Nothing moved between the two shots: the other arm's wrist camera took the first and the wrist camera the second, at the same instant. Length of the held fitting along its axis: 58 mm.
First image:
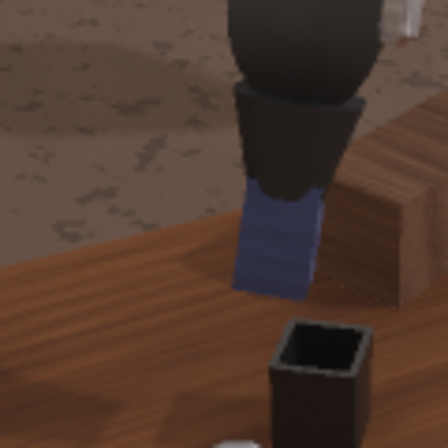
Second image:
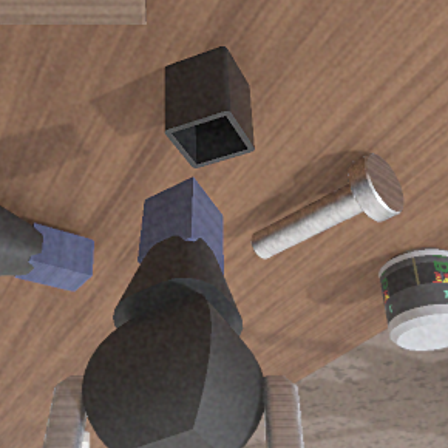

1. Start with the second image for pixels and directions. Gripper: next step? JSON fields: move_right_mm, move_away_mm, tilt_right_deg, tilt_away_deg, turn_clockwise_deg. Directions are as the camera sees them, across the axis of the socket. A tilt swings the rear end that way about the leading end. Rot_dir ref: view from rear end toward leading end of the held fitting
{"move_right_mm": 5.9, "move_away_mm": -5.1, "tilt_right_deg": 2, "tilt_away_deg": 17, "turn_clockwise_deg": 6}
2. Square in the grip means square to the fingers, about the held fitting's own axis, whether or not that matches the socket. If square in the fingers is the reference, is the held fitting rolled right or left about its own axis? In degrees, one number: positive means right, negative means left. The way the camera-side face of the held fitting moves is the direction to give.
-30
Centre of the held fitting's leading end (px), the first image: (273, 285)
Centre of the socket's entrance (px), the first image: (321, 346)
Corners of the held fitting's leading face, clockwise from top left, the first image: (244, 270), (311, 281), (303, 301), (233, 290)
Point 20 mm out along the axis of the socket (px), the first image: (320, 244)
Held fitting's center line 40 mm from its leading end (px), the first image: (308, 42)
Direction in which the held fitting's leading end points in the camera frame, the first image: [-0.16, 0.96, 0.22]
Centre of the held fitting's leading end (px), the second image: (184, 206)
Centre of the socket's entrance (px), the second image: (210, 141)
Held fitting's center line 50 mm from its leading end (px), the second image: (173, 411)
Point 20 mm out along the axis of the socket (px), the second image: (214, 222)
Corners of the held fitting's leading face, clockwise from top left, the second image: (146, 198), (193, 176), (221, 213), (176, 233)
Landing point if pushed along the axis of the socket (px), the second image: (183, 156)
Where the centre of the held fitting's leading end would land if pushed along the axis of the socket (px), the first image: (275, 349)
